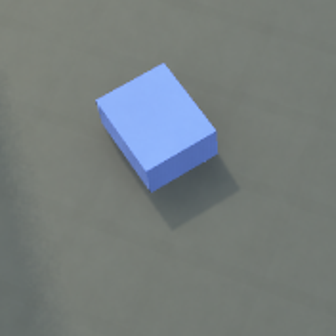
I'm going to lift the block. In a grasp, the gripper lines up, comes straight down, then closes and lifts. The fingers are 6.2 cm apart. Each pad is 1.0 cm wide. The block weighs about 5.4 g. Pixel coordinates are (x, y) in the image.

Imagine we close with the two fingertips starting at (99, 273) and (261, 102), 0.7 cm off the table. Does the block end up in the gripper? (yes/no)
no
